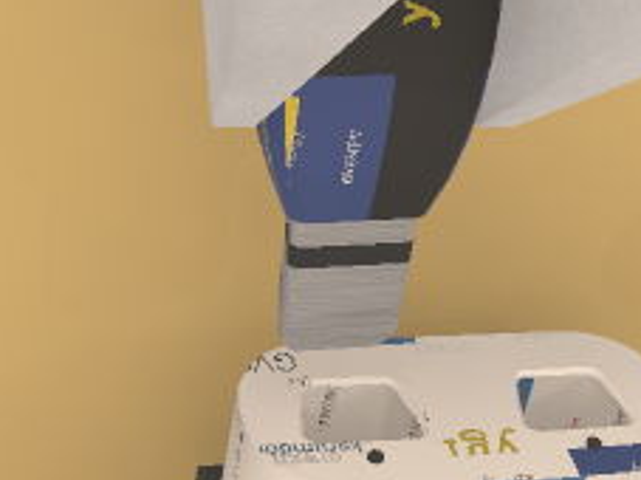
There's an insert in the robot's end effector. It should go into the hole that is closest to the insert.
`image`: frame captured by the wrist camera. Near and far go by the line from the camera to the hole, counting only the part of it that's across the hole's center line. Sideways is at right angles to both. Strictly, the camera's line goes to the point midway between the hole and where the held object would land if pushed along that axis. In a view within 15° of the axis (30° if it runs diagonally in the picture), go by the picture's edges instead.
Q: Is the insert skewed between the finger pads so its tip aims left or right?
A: right

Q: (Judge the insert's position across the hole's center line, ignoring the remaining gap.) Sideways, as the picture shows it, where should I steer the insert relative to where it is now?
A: Further right

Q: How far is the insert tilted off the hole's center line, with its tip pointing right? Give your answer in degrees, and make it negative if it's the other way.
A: 2

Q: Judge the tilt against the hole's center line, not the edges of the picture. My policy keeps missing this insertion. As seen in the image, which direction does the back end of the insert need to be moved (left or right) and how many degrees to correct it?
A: Right, 2 degrees

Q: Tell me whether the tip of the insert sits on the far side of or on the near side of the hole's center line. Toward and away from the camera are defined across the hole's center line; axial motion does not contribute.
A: far side

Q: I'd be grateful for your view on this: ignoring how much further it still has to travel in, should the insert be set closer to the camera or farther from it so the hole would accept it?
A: closer

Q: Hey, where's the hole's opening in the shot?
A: (358, 408)

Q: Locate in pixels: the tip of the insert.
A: (328, 328)

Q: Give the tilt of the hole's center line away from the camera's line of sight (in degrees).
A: 50°

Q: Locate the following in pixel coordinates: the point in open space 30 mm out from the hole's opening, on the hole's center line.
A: (405, 194)

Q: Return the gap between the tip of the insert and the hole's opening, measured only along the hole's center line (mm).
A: 9 mm

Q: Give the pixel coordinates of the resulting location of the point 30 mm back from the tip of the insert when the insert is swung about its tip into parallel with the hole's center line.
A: (370, 101)

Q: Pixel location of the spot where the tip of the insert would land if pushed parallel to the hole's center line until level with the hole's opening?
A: (316, 387)
